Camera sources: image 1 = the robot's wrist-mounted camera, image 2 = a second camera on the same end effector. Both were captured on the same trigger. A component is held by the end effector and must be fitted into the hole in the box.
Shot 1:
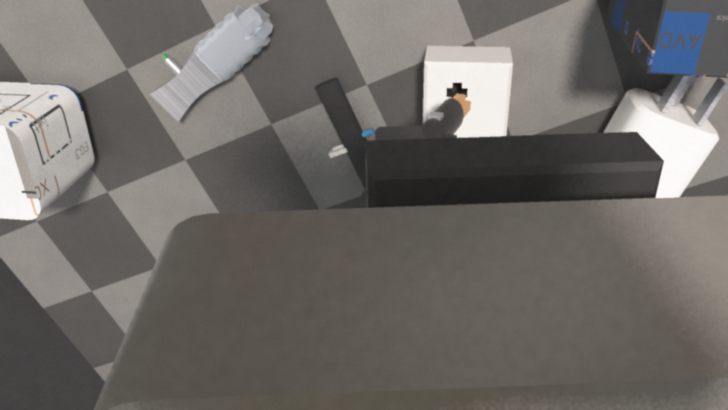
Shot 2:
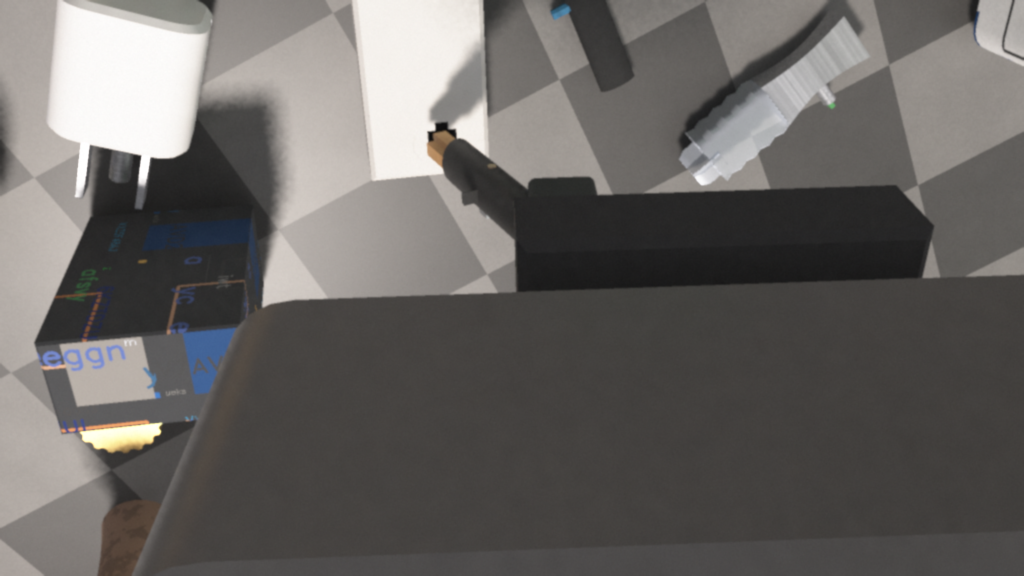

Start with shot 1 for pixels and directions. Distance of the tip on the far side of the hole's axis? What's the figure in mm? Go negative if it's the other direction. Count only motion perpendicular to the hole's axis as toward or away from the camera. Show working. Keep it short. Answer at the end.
Shot 1: tip at (461,103), hole at (456,92)
Shot 2: tip at (439,145), hole at (442,136)
Let g be the gap along the axis, d the offset away from shot 1's camera, and s the offset to the right in shot 1
s ≈ 1.5 mm
In shot 1 it looks 3.6 mm out along the axis: 0.35 g + 0.94 d - 0.01 s = 3.6
In shot 2 it looks 1.9 mm out along the axis: 0.38 g - 0.9 d - 0.22 s = 1.9
Solving: g = 8.0 mm, d = 0.9 mm
Final answer: +0.9

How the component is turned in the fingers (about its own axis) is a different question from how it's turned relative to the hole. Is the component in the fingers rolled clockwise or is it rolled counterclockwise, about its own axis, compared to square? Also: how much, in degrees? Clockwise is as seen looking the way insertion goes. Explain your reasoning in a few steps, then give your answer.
Across its tip, its midline runs from (451,102) to (471,105)
Square in the fingers, that would run from (451,102) to (471,105)
So it's rolled about 0°
Final answer: 0°

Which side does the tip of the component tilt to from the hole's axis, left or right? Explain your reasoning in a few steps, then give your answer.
Tip at (461,103)
20 mm back along its center line: (441,125)
If it were straight, that would be at (460,128)
The difference has a component of 18.5 px left
At about 3.32 px/mm, that's 18.5 / 3.32 = 5.6 mm
Its rear end leans asin(5.6 / 20) = 16° that way, so its tip points right
Final answer: Right
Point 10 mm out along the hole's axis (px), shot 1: (456,103)
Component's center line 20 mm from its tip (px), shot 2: (476,177)
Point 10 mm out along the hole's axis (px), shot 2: (447,151)
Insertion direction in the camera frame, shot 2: [-0.19, -0.50, 0.84]
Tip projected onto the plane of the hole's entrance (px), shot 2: (435,133)
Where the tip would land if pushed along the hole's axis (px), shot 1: (461,95)

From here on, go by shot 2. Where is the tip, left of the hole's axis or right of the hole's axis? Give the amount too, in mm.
1.2 mm left

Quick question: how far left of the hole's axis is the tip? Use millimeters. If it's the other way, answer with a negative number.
+1.2
